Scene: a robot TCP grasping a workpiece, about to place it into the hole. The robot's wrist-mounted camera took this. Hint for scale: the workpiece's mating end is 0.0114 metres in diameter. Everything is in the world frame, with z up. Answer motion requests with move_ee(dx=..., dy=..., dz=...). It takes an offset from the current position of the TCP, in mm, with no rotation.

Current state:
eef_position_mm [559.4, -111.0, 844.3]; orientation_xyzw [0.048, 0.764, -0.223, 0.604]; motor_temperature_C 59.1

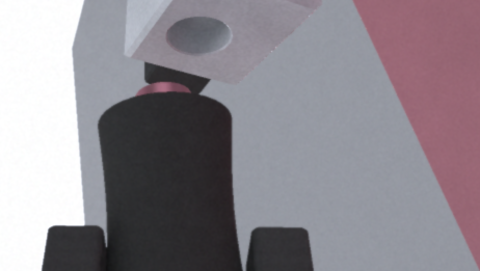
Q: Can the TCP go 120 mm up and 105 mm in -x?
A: move_ee(dx=-105.0, dy=0.0, dz=120.0)
